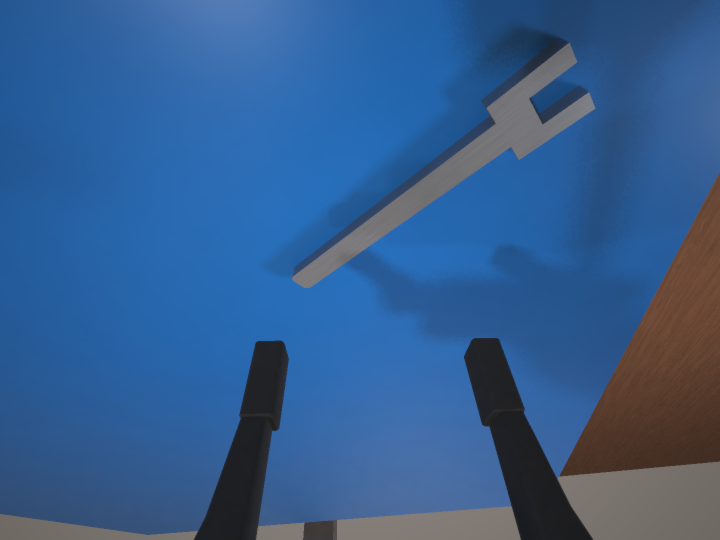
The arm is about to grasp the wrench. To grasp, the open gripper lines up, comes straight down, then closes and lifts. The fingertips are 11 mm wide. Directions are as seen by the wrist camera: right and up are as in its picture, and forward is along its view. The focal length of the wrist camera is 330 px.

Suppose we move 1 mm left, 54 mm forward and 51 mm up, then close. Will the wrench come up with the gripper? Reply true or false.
true
